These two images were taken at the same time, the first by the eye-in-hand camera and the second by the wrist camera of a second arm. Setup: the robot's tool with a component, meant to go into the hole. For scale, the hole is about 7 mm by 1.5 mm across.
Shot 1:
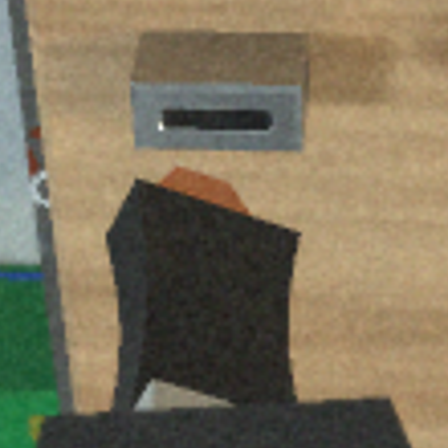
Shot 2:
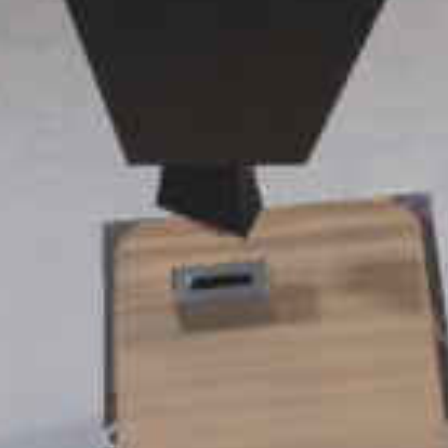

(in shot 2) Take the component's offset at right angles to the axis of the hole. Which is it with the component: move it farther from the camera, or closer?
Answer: Move it closer to the camera, 2 mm.
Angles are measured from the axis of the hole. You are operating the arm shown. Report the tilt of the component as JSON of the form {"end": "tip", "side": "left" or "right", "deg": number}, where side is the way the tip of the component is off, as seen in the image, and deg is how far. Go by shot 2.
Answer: {"end": "tip", "side": "left", "deg": 6.0}
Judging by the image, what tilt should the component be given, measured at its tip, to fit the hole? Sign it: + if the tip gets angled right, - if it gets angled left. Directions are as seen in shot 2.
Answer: 6.0°
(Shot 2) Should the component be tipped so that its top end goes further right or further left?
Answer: left
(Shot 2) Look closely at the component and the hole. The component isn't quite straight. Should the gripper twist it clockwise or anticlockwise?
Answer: anticlockwise
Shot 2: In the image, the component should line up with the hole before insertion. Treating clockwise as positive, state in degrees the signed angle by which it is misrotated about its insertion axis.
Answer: +26.4°
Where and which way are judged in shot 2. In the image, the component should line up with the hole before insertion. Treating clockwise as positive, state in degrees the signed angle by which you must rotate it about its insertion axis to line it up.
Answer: -26.4°
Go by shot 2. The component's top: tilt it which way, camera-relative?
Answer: Away from the camera.
